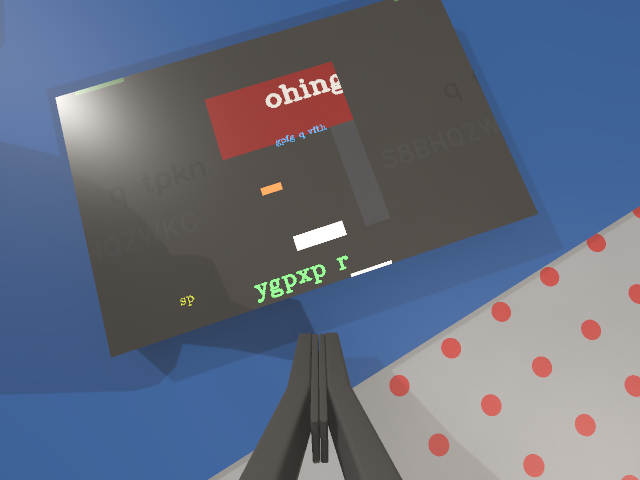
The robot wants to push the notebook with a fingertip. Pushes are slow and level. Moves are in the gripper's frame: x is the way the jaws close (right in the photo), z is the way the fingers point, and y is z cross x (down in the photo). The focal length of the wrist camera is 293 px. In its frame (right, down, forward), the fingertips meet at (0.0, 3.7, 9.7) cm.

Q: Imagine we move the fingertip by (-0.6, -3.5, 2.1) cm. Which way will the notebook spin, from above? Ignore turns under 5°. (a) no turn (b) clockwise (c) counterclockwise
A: a

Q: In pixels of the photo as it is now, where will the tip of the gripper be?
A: (298, 230)

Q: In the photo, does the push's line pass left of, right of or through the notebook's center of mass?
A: Through it
